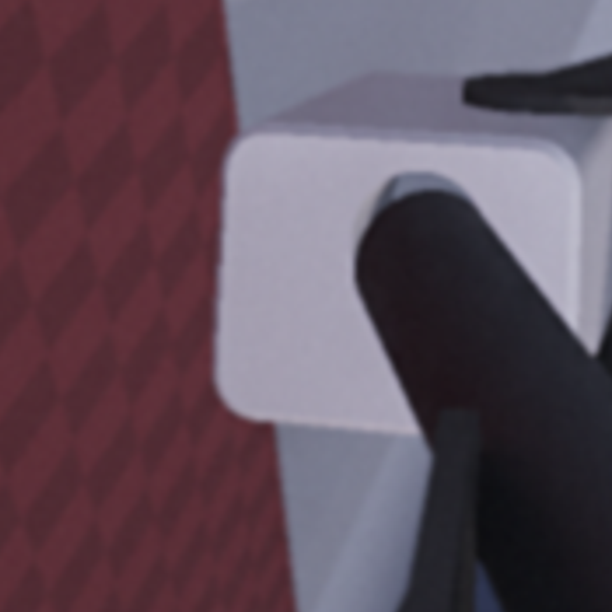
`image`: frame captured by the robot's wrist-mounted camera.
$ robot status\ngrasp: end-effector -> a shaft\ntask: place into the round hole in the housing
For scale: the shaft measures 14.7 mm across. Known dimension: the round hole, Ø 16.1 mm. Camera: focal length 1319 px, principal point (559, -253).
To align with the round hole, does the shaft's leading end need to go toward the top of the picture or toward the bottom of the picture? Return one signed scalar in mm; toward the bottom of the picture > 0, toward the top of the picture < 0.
2
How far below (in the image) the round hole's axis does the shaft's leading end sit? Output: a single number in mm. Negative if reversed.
-2
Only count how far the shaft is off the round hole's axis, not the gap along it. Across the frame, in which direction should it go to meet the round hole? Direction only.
left
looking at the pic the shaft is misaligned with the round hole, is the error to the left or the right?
to the right
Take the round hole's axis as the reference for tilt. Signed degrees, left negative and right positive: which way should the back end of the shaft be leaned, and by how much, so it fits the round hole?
-28°
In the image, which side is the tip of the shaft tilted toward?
Left
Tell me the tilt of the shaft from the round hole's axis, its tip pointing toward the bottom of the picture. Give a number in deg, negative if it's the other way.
-7
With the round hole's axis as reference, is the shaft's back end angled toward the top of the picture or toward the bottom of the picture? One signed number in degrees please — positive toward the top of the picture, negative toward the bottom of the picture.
-7
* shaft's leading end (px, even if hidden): (422, 256)
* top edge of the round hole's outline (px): (420, 170)
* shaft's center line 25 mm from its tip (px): (490, 369)
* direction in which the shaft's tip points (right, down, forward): [-0.33, -0.02, 0.94]
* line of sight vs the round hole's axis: 21°
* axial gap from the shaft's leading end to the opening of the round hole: 14 mm
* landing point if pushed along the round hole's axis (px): (453, 223)
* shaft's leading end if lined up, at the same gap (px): (385, 278)
